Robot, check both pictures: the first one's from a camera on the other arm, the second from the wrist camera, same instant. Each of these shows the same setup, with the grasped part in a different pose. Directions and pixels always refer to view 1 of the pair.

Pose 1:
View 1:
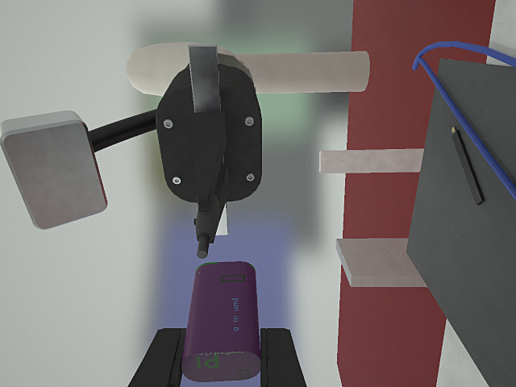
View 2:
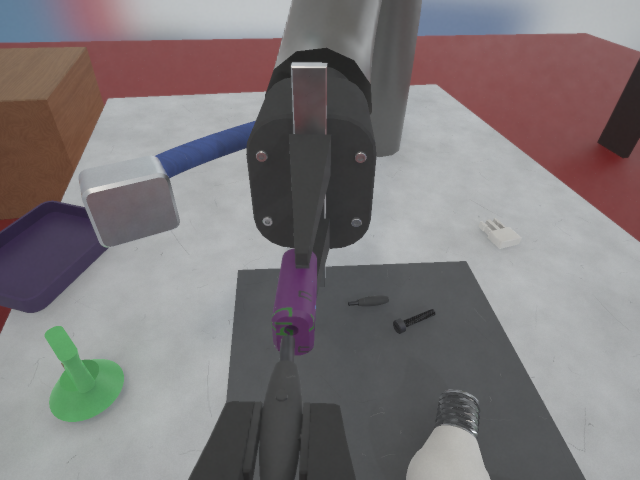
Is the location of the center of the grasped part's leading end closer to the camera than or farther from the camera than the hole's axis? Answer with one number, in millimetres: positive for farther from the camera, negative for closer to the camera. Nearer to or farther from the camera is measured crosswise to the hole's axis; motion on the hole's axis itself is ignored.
1.0

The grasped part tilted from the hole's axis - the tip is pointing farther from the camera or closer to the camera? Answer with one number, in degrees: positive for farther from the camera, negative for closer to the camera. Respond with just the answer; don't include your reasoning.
-2
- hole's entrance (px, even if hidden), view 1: x=217, y=272
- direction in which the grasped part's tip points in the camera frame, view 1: [0.05, 0.49, -0.87]

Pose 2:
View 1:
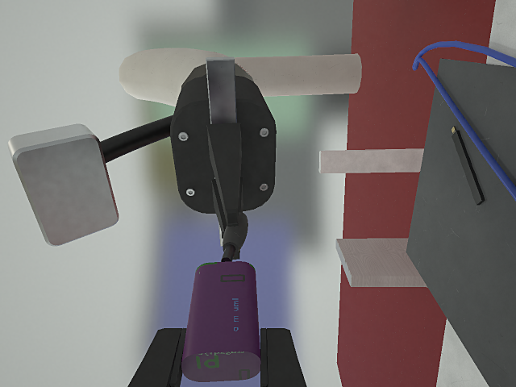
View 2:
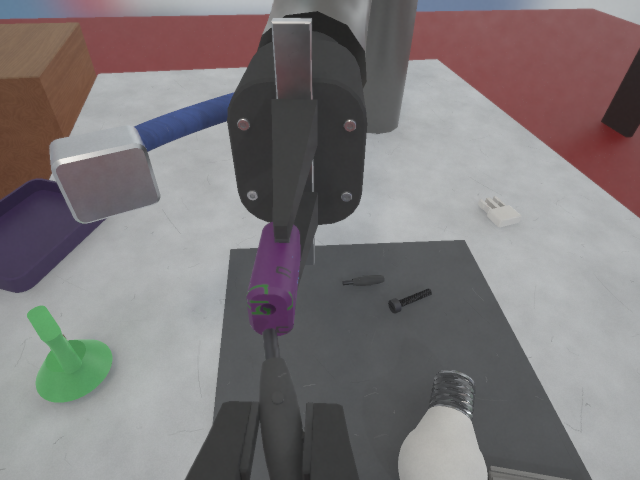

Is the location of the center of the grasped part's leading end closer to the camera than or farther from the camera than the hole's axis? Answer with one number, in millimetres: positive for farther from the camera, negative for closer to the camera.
0.6

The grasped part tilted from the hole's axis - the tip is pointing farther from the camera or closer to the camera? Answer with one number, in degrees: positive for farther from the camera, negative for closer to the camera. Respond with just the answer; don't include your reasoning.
-12
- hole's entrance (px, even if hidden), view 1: x=217, y=272
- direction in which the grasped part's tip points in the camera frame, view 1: [-0.08, 0.31, -0.95]

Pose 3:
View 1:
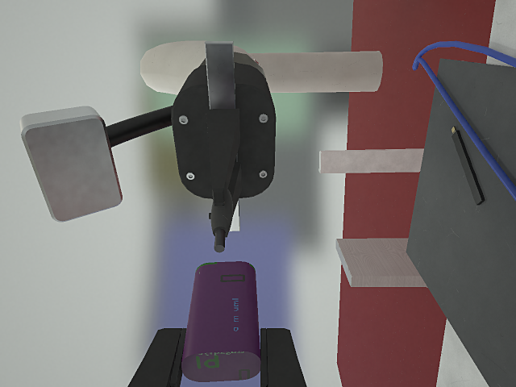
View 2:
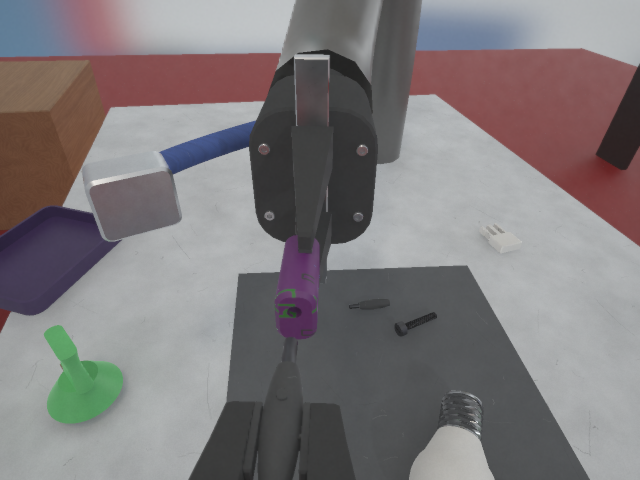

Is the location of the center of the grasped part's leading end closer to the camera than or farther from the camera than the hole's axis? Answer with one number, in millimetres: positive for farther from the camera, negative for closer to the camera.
0.0

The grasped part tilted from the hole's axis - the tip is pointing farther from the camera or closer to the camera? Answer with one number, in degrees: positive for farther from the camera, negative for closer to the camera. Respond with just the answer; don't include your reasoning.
0
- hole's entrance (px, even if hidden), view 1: x=217, y=272
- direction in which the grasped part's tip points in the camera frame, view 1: [0.05, 0.51, -0.86]
